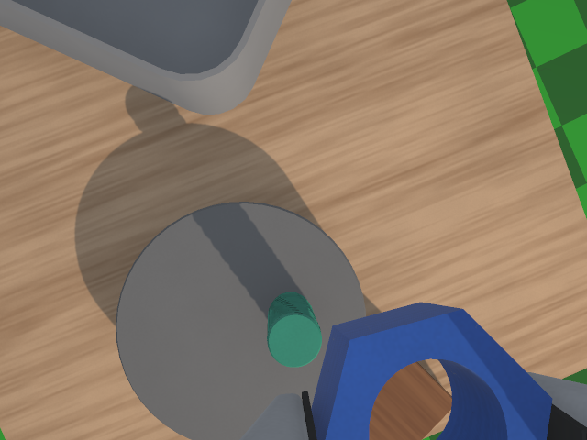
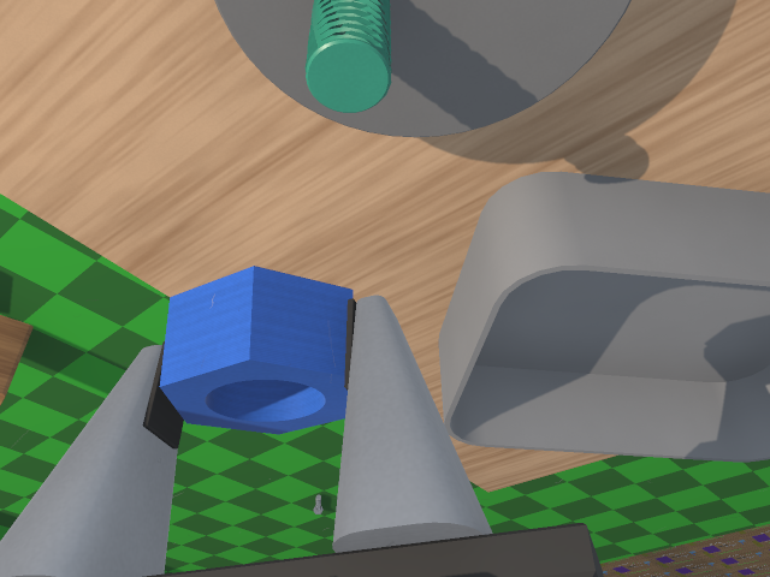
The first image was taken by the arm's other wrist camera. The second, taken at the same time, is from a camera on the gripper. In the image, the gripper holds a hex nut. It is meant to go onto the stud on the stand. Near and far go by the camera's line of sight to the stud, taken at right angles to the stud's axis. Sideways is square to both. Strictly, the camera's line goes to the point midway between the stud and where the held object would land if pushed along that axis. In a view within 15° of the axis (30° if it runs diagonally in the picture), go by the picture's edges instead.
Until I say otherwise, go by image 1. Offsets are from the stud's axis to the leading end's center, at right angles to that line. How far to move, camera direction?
2.2 mm away from the camera.
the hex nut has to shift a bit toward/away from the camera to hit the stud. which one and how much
away, 2.2 mm
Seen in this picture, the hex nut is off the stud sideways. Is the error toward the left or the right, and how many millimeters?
Toward the right, 19.1 mm
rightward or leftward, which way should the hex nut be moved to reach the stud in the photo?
leftward
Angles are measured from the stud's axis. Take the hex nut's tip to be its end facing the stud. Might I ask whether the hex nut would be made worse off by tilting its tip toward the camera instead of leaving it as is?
No
